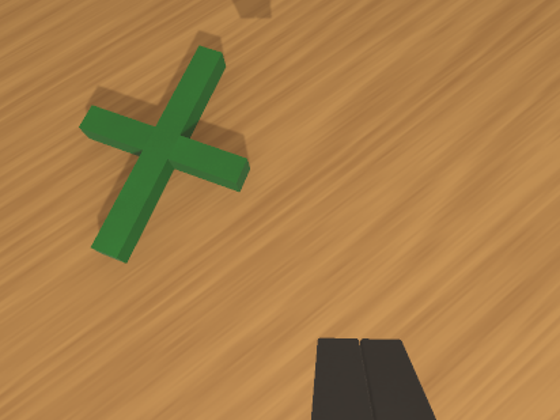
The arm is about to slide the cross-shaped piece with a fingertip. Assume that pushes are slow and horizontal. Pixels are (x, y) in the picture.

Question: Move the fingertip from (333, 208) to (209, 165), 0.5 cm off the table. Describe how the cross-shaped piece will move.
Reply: It slides along with almost no turn.
